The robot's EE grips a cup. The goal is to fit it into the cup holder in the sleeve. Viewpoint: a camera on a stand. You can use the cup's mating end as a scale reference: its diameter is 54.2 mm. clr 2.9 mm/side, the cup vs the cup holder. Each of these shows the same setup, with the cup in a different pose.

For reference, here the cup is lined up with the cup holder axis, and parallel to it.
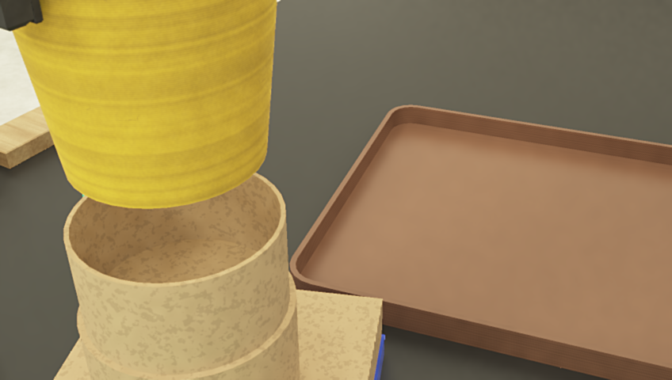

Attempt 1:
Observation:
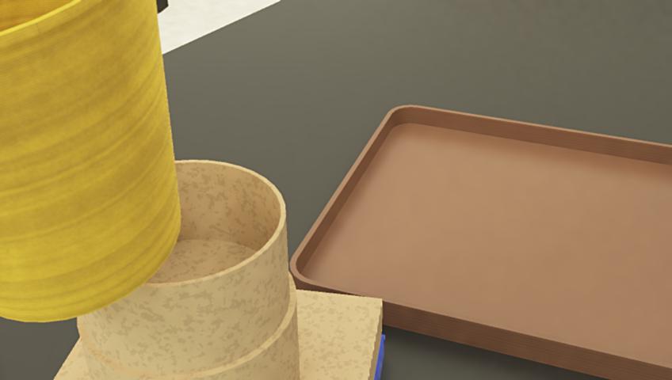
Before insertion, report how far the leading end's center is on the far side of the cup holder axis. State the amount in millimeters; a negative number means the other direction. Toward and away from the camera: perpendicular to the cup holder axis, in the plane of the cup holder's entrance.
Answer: -20

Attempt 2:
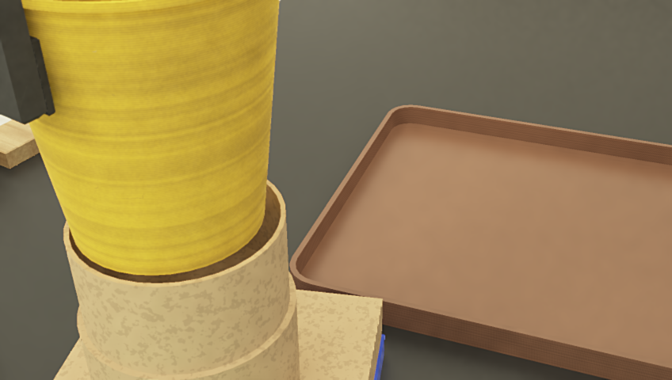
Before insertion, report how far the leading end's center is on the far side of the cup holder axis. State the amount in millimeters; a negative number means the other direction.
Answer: 1

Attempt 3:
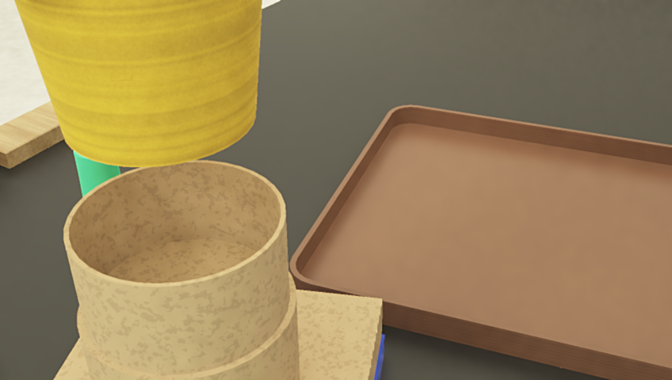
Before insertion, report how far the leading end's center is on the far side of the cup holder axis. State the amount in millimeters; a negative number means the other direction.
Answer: 15

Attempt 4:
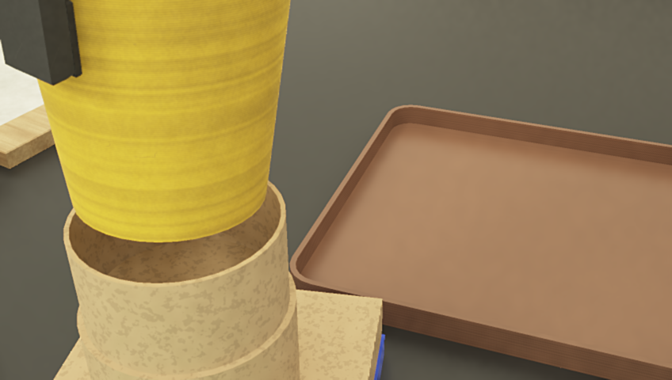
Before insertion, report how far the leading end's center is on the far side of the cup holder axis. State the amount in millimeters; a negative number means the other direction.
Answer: 3

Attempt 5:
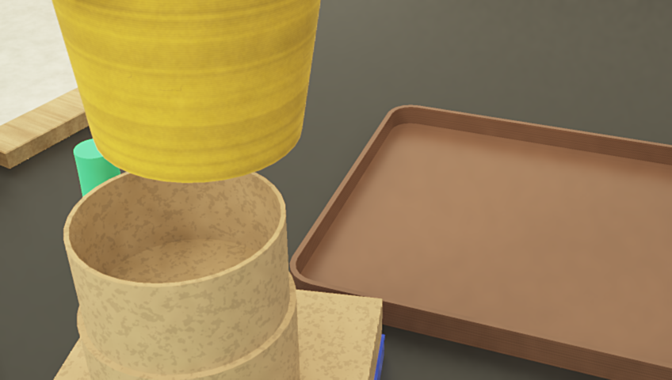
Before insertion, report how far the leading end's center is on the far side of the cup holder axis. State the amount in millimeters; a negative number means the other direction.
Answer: -4
